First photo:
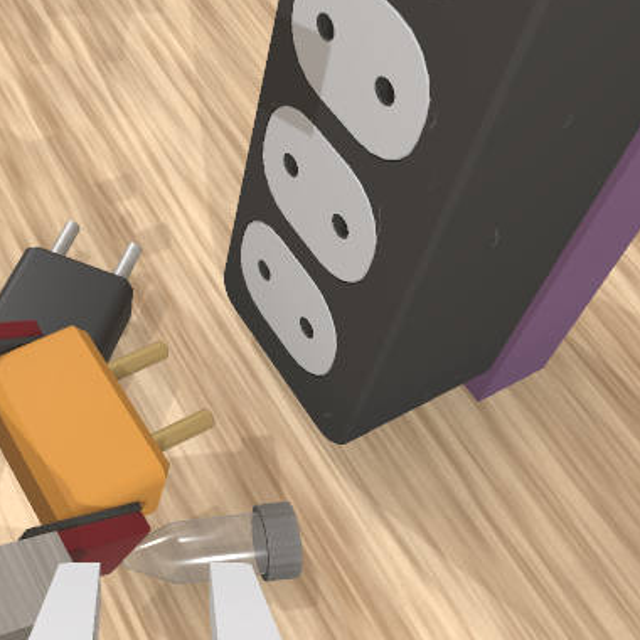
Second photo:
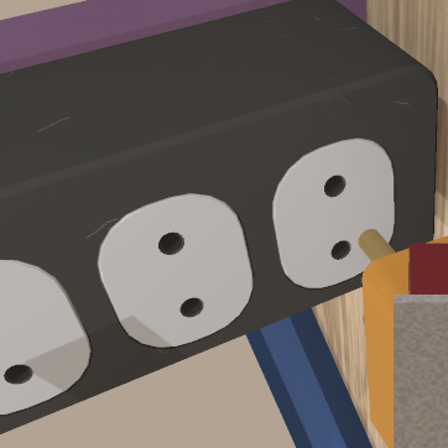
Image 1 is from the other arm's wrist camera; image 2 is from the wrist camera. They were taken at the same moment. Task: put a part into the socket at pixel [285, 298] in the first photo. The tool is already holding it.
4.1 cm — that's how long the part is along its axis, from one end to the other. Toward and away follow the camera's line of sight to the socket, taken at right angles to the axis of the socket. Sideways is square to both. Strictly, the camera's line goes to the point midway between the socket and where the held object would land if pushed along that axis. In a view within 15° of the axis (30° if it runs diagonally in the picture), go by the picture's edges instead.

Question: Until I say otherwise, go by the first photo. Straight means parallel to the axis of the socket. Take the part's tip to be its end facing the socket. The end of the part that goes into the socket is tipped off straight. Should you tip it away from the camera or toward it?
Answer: toward
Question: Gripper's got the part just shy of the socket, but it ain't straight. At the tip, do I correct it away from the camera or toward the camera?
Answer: Toward
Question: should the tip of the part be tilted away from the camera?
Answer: no
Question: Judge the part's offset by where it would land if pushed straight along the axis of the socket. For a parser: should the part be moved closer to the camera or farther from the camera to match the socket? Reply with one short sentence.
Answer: It should be moved farther from the camera.
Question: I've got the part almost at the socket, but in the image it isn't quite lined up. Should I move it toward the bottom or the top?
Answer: top
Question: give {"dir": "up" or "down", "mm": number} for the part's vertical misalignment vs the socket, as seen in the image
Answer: {"dir": "down", "mm": 8.2}
